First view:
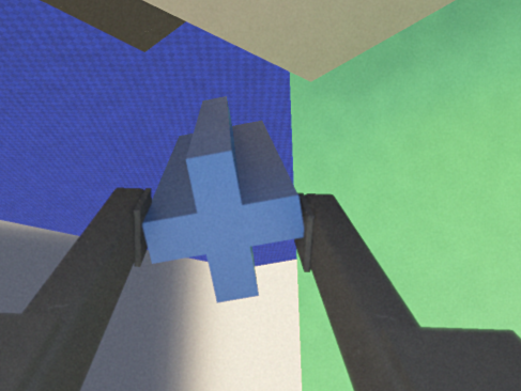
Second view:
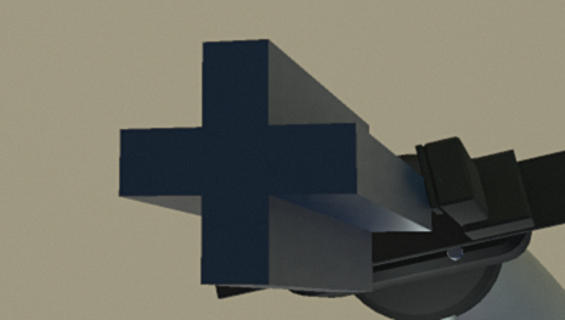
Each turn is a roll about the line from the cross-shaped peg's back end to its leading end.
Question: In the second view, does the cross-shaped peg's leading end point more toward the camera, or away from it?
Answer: Toward
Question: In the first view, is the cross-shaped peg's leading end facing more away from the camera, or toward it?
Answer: Away
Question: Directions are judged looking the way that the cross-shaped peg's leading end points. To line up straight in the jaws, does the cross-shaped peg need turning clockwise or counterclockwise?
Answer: Clockwise
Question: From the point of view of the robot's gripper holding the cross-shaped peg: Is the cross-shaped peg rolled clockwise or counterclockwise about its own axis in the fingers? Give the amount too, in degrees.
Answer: 12 deg counterclockwise
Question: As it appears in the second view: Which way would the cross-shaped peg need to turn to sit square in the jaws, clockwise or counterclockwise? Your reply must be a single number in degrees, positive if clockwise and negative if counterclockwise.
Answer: -12
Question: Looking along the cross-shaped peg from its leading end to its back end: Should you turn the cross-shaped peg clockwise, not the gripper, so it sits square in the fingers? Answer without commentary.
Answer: No
